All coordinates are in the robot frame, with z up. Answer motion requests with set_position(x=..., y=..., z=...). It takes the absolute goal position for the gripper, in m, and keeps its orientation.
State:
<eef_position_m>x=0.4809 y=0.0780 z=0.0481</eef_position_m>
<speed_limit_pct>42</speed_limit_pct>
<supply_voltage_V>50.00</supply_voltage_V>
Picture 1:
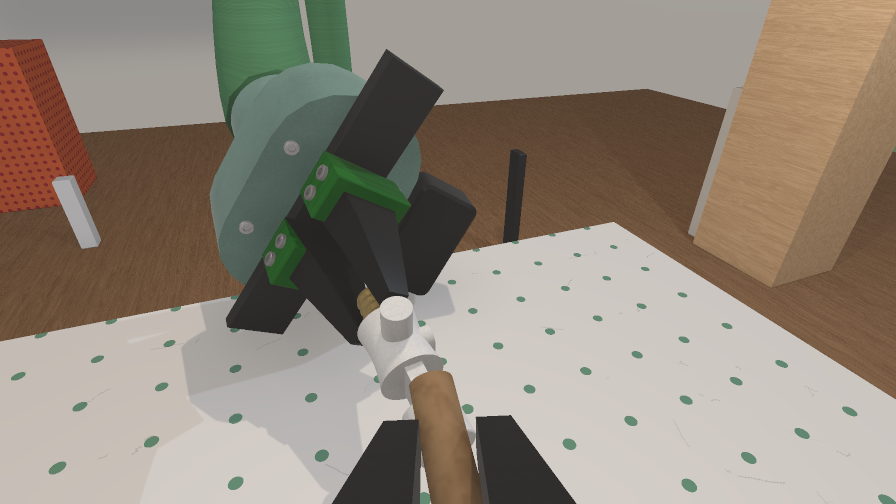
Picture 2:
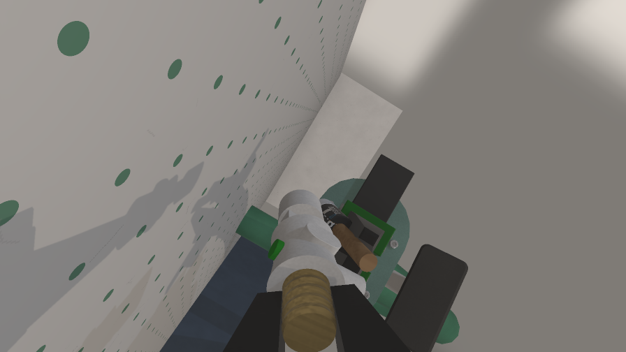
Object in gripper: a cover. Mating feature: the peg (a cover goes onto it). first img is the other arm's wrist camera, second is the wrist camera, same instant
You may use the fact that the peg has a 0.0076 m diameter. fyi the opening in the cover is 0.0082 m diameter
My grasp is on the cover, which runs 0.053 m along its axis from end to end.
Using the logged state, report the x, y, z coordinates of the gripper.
x=0.4809 y=0.0780 z=0.0481
